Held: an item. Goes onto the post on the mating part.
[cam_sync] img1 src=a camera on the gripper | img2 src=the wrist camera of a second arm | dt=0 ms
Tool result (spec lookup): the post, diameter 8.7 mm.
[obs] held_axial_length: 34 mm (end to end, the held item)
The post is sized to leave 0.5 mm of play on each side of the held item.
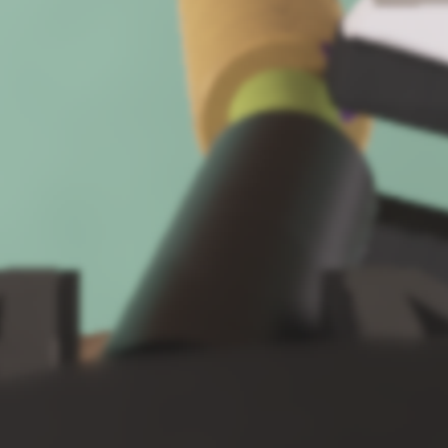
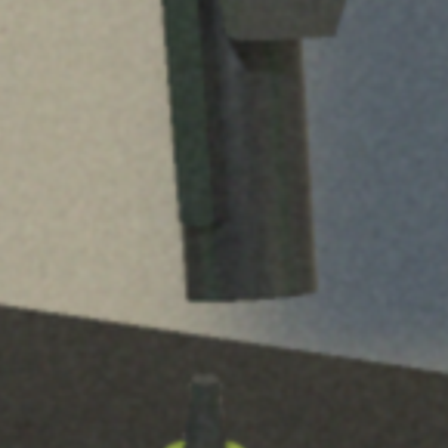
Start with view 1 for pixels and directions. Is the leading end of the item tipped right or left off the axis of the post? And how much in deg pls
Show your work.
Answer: Leading end at (288, 189)
20 mm back along its center line: (231, 323)
If it were straight, that would be at (316, 323)
The difference has a component of 83.8 px left
At about 16.71 px/mm, that's 83.8 / 16.71 = 5.0 mm
Its rear end leans asin(5.0 / 20) = 14° that way, so its leading end points right
Answer: 14° right
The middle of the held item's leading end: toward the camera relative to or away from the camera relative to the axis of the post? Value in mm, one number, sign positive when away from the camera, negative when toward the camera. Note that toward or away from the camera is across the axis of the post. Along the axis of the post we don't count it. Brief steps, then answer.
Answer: View 1: leading end at (288, 189), post at (305, 216)
View 2: leading end at (252, 297), post at (205, 379)
Let g be the gap along the axis, d the offset away from view 1's camera, and s the offset to the right in view 1
s ≈ -0.8 mm
In view 1 it looks -2.0 mm out along the axis: 0.41 g + 0.91 d + 0.01 s = -2.0
In view 2 it looks 7.5 mm out along the axis: 0.94 g - 0.16 d - 0.29 s = 7.5
Solving: g = 6.8 mm, d = -5.3 mm
Answer: -5.3
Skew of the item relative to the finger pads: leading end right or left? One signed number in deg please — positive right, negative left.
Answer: 15
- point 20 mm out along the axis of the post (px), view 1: (335, 345)
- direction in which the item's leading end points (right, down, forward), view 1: [0.25, -0.26, 0.93]
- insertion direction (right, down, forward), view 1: [0.00, -0.25, 0.97]
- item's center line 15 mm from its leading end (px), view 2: (240, 128)
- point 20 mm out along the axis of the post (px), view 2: (206, 159)
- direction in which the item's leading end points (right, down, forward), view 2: [0.08, 0.97, 0.21]
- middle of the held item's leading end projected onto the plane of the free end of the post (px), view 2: (250, 368)
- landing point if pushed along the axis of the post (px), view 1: (280, 151)
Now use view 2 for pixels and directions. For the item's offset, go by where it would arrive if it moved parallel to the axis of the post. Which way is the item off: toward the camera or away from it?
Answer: Away from the camera, 3.2 mm.
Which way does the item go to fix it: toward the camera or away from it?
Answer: Toward the camera, 3.2 mm.
